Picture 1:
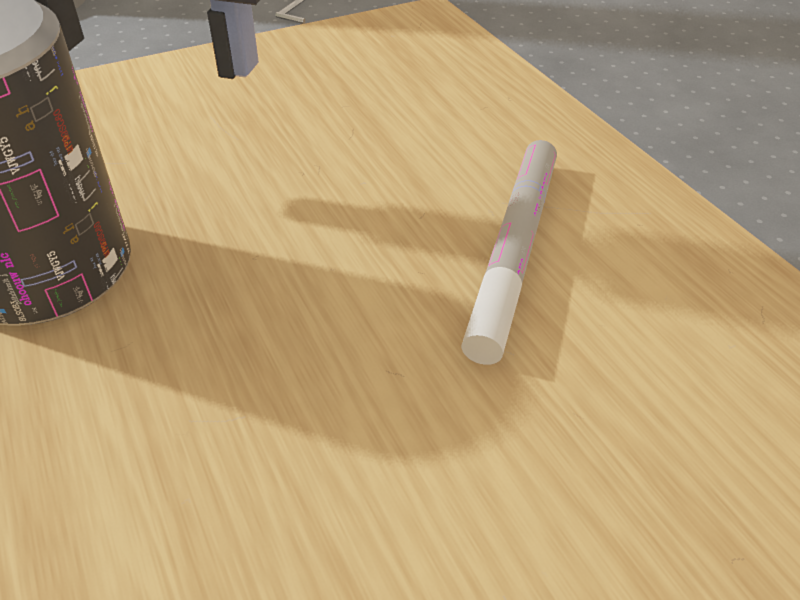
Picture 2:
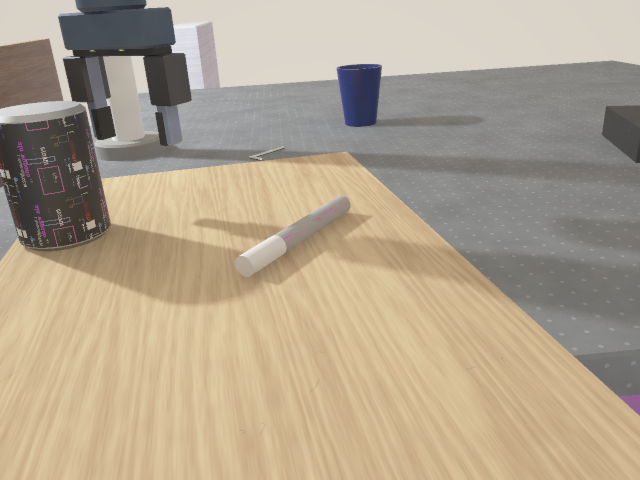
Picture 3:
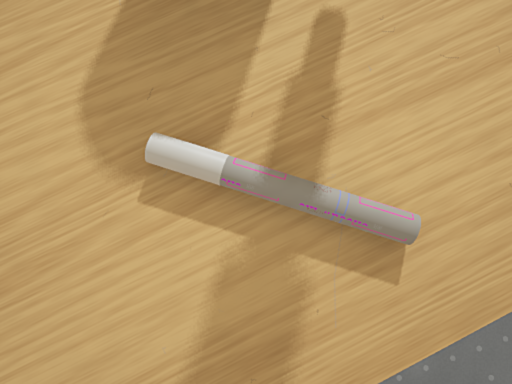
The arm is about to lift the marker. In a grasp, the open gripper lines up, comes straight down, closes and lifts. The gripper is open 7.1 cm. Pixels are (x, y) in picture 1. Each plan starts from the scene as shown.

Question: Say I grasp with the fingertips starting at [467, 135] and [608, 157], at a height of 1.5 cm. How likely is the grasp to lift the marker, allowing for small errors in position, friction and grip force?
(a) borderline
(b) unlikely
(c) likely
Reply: b

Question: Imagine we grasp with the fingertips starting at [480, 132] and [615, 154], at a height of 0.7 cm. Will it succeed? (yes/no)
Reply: no

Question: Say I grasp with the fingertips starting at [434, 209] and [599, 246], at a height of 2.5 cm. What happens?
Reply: The fingers miss it, and close on air.

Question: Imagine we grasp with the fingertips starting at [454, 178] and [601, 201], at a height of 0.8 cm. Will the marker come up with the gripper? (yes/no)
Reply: yes

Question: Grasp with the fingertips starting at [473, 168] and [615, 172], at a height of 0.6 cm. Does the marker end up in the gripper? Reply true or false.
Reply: true

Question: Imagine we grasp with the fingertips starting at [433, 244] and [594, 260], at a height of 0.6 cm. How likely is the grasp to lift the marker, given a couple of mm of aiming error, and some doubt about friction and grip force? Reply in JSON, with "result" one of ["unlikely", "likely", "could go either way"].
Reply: {"result": "likely"}

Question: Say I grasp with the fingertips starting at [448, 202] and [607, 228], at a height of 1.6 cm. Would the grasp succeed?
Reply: No
